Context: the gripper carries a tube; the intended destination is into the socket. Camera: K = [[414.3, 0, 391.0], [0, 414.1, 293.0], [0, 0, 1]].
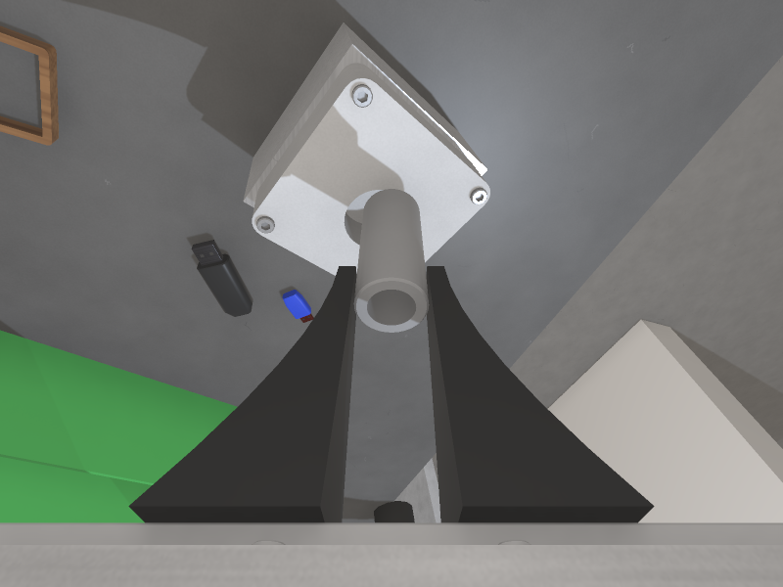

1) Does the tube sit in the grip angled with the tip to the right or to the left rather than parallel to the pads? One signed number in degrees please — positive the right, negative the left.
0

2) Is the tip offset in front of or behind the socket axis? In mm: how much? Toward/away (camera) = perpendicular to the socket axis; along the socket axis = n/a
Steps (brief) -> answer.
Tip at (391, 214), socket at (378, 220)
Gap along the axis ≈ 8.8 mm
Pushed straight in, it lands at (387, 203)
Its miss has a component of 14.2 px toward the viewer
Scale that way ≈ 2.25 px/mm
Offset = 14.2 / 2.25 = 6.3 mm
So: 6.3 mm in front

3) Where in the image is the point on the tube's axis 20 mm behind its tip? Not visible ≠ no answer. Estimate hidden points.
(391, 246)

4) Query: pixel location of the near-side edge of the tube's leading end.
(384, 189)

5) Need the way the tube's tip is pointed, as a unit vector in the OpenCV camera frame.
[0.00, -0.66, 0.75]

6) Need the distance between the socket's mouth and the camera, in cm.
16.6 cm

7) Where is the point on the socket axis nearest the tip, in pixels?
(381, 232)

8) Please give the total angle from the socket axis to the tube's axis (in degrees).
9
